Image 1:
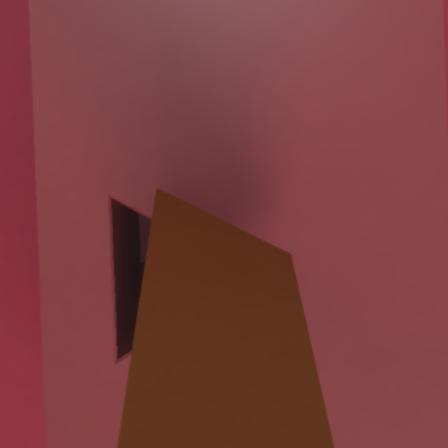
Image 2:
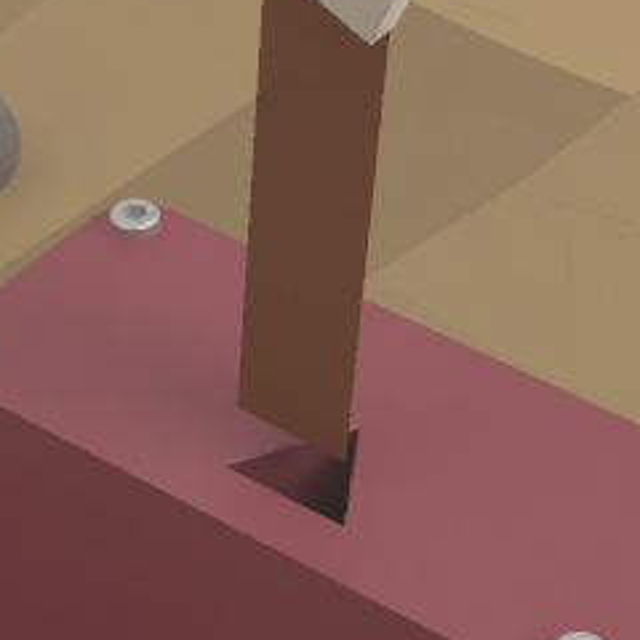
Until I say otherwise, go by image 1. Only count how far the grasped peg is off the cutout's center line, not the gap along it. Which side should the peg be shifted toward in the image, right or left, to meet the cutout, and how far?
Left, 4.2 mm
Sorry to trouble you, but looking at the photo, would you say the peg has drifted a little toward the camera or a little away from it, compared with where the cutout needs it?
toward
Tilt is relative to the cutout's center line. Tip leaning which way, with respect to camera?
Toward the camera.
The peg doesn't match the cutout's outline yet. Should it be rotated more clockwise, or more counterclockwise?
It should be rotated more clockwise.
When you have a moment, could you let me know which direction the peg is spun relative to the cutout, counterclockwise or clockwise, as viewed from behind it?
Counterclockwise
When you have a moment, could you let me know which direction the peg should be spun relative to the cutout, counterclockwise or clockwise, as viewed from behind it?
Clockwise
